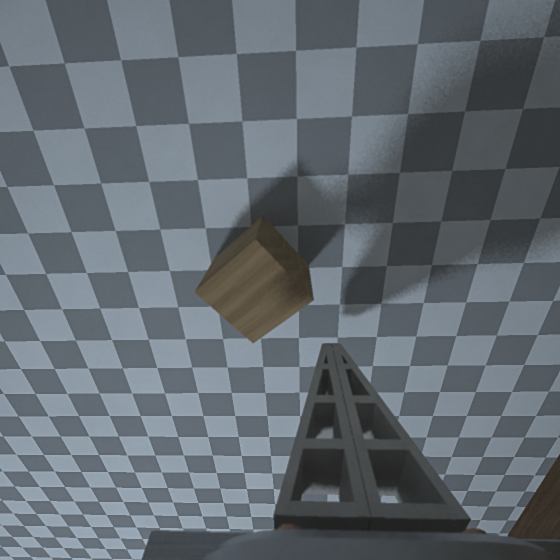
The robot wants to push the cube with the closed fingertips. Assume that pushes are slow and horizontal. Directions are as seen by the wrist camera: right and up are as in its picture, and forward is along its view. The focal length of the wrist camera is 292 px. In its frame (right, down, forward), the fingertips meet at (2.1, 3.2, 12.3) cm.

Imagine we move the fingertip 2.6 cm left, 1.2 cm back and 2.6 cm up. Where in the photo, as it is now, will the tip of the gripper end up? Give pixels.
(267, 296)

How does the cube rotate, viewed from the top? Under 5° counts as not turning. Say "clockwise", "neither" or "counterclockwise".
neither

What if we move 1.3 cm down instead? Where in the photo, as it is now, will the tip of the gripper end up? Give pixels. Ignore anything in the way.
(330, 386)

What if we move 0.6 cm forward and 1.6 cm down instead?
(328, 389)

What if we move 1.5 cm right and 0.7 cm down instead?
(366, 372)

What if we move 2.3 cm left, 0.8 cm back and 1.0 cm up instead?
(276, 337)

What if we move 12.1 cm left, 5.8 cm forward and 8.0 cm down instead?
(118, 461)

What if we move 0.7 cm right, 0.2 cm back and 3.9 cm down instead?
(348, 451)
